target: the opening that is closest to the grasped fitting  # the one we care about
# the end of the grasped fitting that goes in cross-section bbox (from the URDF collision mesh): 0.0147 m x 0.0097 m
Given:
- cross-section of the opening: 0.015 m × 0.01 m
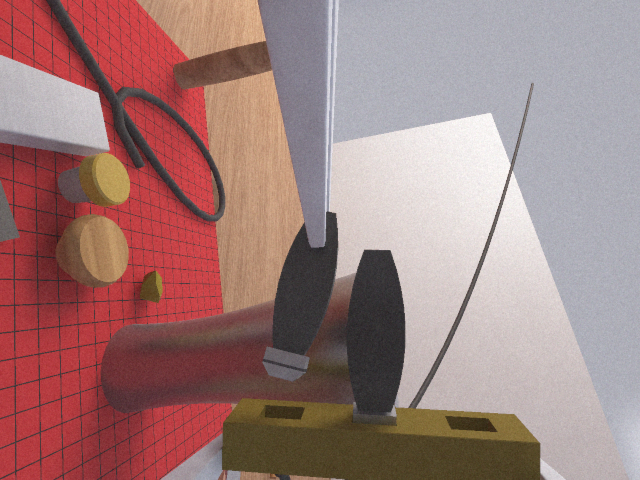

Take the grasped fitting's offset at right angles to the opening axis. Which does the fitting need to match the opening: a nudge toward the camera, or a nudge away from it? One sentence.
It needs a nudge away from the camera.
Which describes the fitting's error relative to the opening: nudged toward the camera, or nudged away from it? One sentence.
It's nudged toward the camera.
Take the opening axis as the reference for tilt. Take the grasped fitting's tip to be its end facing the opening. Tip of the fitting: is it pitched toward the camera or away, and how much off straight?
Toward, 16°
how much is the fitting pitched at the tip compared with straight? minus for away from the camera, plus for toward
+16°
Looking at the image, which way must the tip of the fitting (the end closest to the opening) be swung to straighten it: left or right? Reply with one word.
right
